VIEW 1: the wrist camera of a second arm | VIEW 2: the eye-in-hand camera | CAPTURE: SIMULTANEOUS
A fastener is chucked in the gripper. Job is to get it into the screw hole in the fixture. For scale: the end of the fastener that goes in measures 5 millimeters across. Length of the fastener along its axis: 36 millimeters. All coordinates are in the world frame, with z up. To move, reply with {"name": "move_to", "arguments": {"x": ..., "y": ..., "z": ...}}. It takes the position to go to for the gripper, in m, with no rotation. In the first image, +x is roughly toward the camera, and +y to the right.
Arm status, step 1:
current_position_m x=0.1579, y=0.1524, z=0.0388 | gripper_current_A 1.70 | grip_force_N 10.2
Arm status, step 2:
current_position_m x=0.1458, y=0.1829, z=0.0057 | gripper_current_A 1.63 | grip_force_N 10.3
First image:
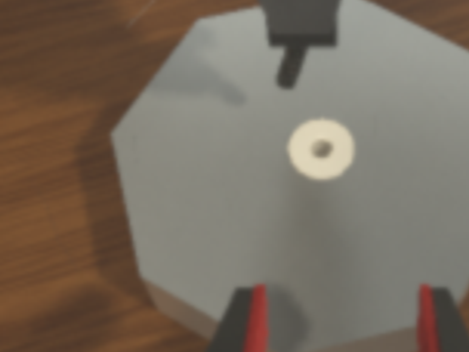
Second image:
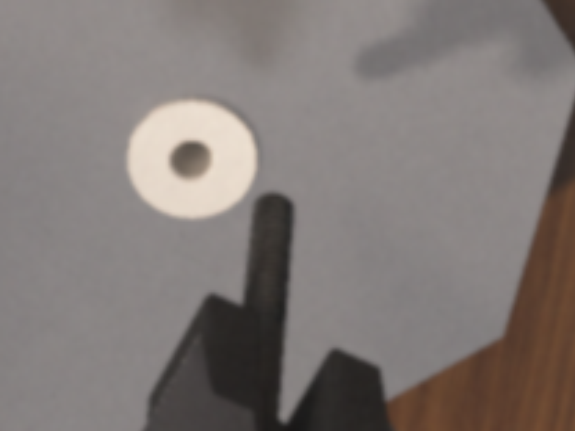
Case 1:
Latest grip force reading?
10.3 N

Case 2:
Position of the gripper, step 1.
x=0.1579, y=0.1524, z=0.0388

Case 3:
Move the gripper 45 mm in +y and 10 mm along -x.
{"name": "move_to", "arguments": {"x": 0.1358, "y": 0.2279, "z": 0.0057}}
